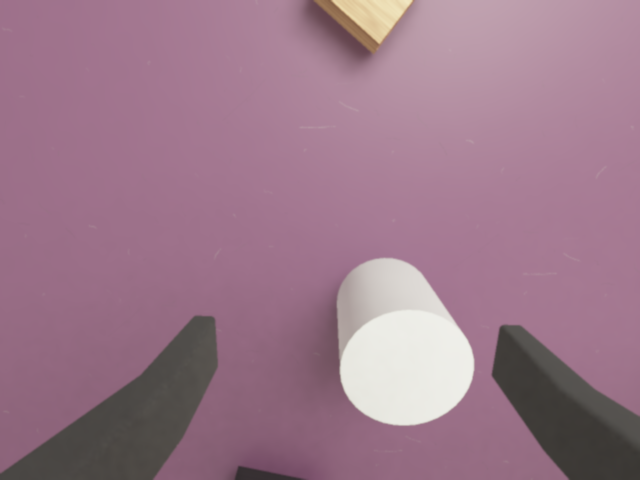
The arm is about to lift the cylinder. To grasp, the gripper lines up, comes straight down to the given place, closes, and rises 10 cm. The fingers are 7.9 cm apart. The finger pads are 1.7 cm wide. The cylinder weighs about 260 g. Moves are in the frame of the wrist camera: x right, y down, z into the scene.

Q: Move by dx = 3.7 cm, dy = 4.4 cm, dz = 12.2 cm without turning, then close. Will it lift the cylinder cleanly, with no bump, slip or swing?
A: Yes.

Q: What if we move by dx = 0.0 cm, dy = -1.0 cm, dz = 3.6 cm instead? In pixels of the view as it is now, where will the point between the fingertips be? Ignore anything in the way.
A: (345, 292)

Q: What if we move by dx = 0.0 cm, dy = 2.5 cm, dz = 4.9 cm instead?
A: (343, 373)
